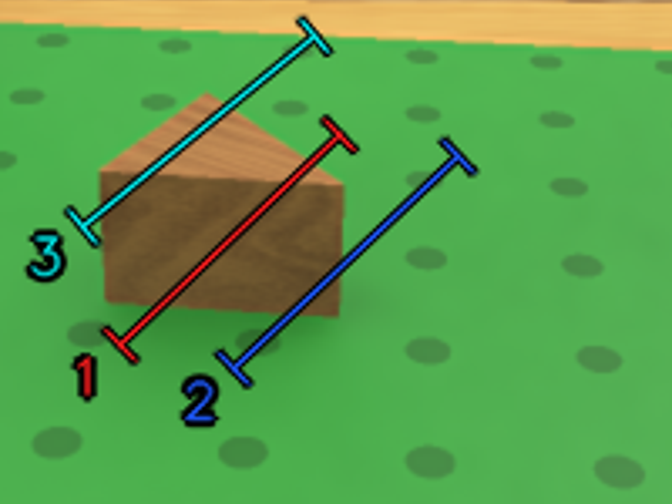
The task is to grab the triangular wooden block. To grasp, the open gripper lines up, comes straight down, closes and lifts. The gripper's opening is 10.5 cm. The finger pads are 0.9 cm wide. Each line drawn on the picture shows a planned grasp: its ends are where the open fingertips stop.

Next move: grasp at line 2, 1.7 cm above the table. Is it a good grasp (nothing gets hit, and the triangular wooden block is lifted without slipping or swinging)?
No.
